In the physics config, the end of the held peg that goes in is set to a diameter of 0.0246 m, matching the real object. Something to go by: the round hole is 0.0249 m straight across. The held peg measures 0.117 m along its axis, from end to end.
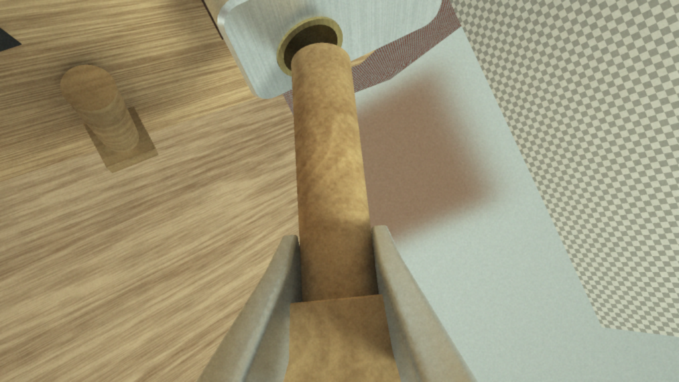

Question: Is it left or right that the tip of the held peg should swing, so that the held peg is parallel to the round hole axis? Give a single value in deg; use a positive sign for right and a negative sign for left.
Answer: -21

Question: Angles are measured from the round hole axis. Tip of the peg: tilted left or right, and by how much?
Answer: Right by 21°

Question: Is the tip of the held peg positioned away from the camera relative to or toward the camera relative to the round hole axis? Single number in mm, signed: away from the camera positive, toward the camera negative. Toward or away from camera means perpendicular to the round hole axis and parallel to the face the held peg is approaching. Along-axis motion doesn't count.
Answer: +0.8
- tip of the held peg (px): [321, 64]
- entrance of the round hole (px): [311, 50]
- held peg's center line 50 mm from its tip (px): [330, 175]
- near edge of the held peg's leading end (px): [310, 44]
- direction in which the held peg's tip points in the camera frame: [-0.09, -0.93, 0.36]
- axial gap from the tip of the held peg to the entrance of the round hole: 8.3 mm
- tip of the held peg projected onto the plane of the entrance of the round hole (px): [312, 51]
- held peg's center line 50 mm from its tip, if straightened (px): [380, 161]
